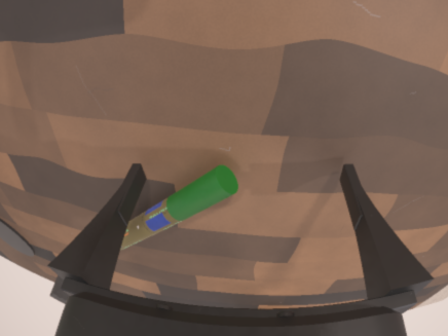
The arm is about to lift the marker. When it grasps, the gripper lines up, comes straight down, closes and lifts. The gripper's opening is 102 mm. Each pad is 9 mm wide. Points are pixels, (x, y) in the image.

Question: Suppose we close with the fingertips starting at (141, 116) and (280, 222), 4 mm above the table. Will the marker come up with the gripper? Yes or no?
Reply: Yes
